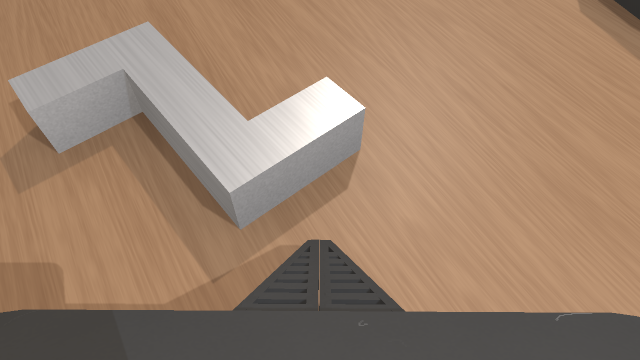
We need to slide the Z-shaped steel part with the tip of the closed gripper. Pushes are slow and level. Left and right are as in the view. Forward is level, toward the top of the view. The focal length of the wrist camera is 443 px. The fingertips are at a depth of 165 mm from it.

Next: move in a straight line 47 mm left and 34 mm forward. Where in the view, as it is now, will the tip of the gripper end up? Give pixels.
[206, 176]

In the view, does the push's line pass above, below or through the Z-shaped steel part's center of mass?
Below it

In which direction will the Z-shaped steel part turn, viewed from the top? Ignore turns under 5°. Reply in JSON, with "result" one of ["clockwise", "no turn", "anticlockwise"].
{"result": "clockwise"}

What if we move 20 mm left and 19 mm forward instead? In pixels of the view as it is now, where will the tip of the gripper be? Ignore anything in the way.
[269, 208]

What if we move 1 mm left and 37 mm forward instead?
[317, 170]

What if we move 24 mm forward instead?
[319, 196]
